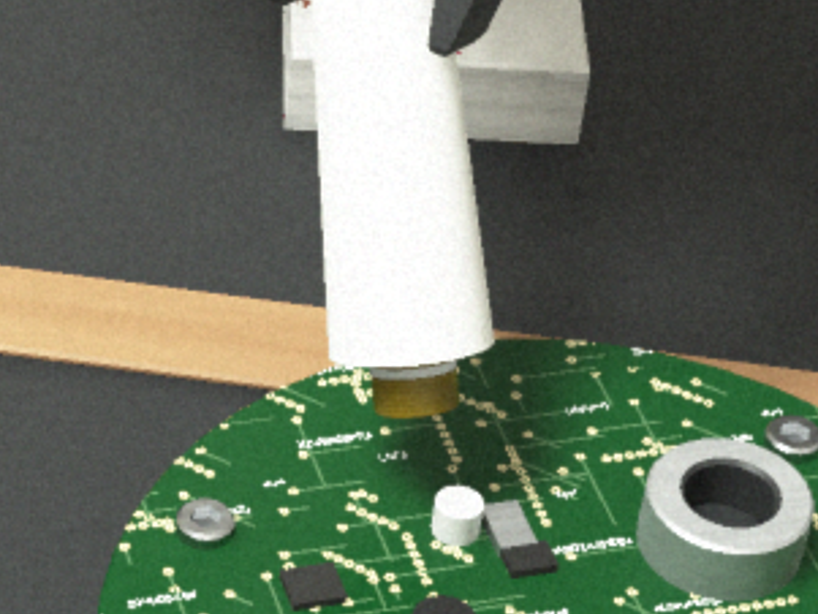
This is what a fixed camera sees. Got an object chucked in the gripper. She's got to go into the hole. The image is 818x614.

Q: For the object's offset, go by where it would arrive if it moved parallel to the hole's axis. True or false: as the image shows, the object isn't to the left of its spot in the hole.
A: False
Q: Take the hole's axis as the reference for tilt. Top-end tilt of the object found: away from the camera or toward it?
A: The top end is tilted 28° away from the camera.
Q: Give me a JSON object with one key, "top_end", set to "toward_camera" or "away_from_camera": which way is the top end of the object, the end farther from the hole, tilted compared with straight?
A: {"top_end": "away_from_camera"}
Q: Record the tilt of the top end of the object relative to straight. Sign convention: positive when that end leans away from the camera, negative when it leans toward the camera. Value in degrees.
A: 28°
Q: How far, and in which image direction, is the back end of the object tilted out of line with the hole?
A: 15° to the left
